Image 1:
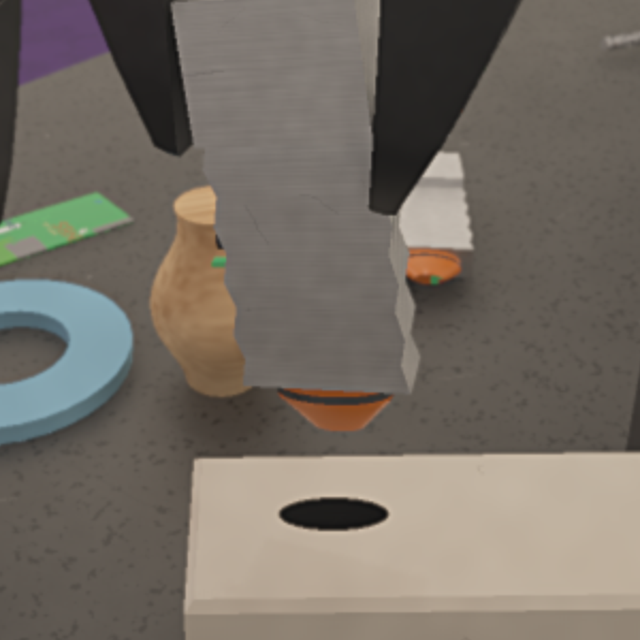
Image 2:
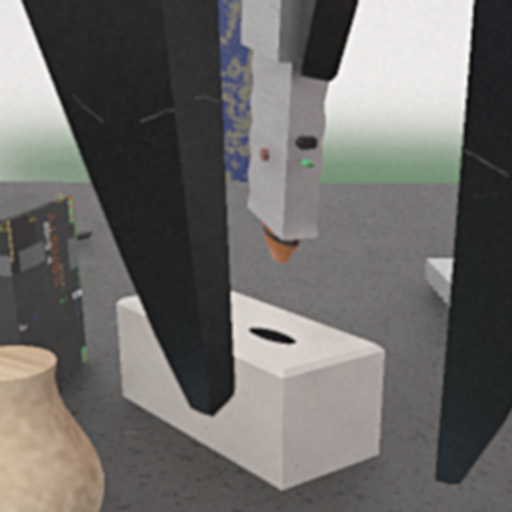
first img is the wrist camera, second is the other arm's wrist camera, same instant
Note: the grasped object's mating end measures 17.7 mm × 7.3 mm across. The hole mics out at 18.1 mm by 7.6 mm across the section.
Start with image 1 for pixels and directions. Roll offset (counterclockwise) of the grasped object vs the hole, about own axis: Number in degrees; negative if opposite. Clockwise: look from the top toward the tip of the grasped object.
-17
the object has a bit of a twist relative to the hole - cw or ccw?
cw
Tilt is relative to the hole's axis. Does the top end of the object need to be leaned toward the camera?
Yes
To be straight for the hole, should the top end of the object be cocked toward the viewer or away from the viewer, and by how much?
Toward the viewer, 2°
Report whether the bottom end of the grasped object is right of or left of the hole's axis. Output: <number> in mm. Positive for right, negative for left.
+0.5
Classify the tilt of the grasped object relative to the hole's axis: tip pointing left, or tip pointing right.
right
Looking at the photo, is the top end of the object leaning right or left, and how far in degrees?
Left, 8°
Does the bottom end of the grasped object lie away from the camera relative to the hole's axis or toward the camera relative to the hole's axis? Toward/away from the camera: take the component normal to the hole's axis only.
toward
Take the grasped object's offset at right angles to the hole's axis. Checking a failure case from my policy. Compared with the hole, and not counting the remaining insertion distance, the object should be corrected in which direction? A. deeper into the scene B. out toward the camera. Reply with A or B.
A
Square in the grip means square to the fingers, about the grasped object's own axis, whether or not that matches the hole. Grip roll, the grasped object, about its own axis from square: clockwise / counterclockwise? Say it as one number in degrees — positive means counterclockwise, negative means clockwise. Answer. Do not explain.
+9
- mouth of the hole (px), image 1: [333, 513]
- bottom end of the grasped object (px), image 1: [339, 424]
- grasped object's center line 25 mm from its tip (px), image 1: [318, 280]
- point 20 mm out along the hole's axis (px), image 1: [336, 414]
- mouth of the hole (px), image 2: [272, 335]
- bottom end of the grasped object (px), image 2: [279, 257]
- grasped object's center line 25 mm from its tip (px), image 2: [284, 158]
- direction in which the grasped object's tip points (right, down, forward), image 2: [-0.06, 0.84, 0.53]
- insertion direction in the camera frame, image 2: [-0.01, 0.91, 0.42]
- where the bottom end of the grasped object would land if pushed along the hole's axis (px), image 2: [279, 333]
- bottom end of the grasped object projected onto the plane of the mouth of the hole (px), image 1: [336, 525]
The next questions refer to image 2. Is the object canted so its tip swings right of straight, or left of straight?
Left
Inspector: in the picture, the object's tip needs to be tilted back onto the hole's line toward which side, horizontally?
Right
